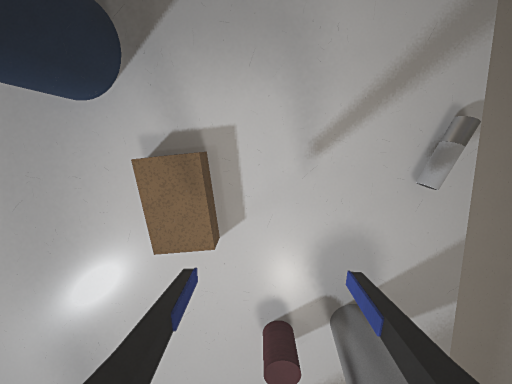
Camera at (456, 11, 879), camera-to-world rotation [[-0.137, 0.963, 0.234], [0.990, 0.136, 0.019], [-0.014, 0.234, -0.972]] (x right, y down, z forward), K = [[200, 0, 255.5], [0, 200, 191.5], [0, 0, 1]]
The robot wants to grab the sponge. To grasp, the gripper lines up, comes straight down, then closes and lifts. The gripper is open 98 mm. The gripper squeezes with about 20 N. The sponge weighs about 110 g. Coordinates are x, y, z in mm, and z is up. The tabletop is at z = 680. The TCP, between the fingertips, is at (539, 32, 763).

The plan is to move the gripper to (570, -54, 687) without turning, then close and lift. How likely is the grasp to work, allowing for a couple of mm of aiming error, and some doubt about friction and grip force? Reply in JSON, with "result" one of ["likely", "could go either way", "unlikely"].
{"result": "could go either way"}
